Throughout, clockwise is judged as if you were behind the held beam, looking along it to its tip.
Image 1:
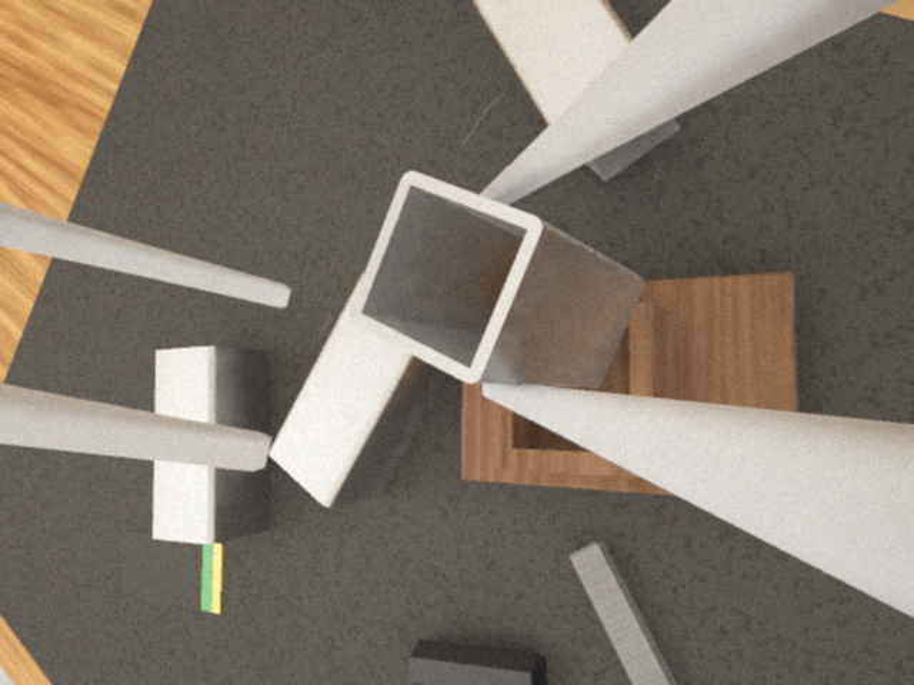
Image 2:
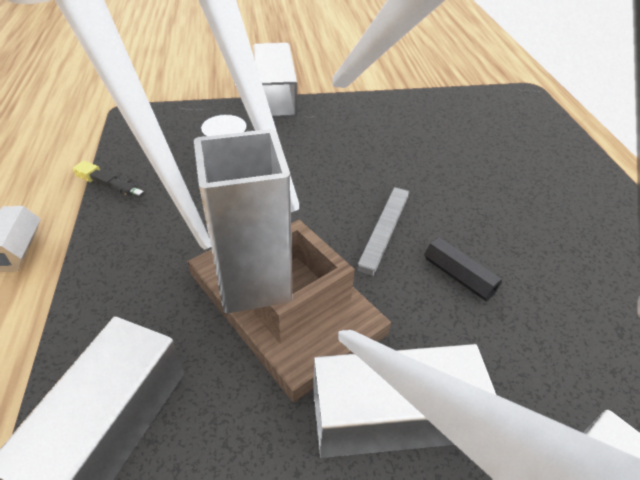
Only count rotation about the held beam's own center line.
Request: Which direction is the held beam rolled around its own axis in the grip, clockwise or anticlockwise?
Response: clockwise

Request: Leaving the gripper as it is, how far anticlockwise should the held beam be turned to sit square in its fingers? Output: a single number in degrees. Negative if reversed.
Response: 25

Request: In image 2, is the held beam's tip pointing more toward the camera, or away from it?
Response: away
